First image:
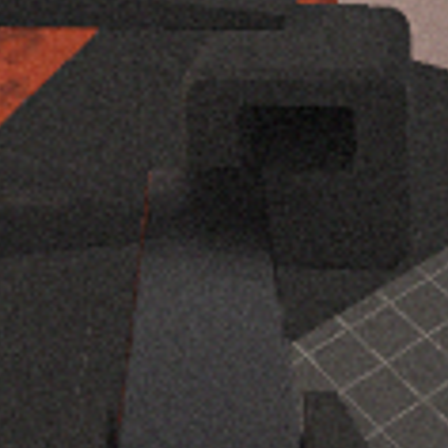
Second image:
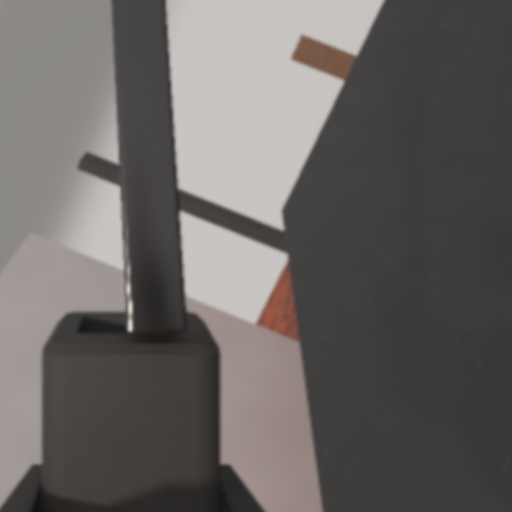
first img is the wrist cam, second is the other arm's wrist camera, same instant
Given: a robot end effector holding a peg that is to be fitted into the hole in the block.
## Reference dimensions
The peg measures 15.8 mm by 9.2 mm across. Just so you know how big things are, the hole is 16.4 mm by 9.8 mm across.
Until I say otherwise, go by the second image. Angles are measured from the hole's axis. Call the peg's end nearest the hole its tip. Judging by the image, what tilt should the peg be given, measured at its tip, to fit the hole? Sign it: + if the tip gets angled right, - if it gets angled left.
-3°
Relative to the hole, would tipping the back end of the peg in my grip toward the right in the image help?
Yes
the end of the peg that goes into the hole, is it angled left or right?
right
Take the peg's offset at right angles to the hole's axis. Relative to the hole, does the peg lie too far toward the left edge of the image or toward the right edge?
It lies too far toward the right edge.
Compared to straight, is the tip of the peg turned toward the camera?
Yes
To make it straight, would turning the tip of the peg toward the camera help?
No
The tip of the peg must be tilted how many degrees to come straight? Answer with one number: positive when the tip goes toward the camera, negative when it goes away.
-9°
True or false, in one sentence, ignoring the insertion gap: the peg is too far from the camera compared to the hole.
False, it is not too far from the camera.
